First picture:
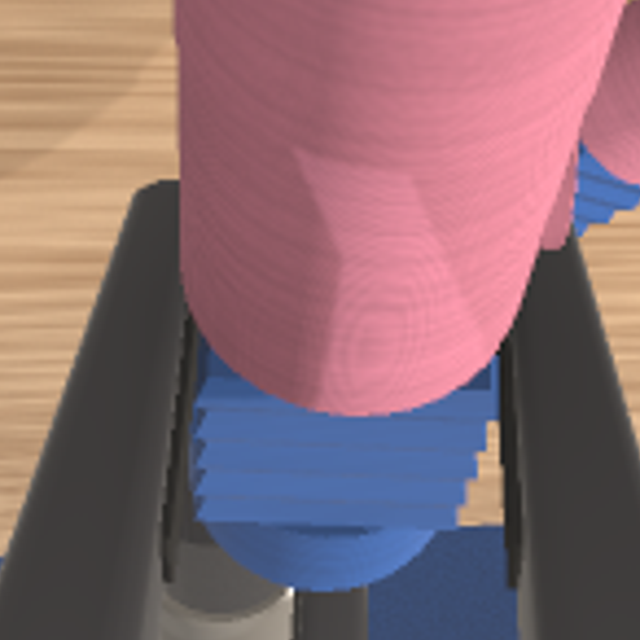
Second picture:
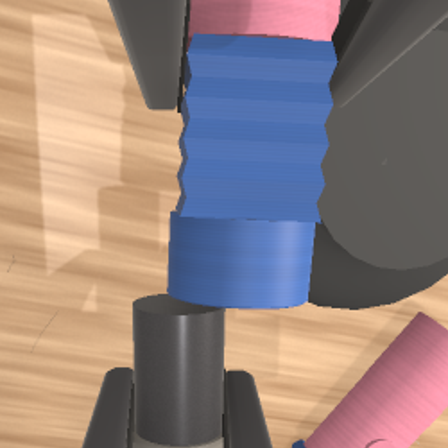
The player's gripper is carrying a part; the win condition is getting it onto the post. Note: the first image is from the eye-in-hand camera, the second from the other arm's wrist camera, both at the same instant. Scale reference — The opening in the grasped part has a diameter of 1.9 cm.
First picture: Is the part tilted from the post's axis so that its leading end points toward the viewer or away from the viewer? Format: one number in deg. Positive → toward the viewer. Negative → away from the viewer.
3

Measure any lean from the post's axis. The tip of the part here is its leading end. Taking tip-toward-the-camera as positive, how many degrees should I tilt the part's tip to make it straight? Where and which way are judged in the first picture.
-3 degrees
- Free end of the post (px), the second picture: (178, 303)
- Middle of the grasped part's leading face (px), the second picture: (236, 296)
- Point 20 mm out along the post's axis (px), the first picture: (204, 386)
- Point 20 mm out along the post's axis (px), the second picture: (179, 193)
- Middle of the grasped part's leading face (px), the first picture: (321, 465)

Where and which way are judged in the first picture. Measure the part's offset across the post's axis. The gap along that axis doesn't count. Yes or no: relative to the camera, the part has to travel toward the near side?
No

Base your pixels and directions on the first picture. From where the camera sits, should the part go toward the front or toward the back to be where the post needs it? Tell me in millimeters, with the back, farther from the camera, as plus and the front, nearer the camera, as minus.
+1.5 mm
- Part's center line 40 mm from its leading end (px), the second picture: (252, 63)
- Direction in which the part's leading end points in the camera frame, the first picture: [-0.11, 0.47, 0.87]

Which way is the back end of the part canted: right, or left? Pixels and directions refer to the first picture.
It's canted right.

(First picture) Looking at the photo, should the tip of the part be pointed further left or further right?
It should be pointed further right.
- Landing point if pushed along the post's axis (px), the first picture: (321, 470)
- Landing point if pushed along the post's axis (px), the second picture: (236, 303)
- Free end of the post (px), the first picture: (213, 461)
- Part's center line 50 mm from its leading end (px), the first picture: (361, 209)

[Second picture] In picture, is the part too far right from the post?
Yes

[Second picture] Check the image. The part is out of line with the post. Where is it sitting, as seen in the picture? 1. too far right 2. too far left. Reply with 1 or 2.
1
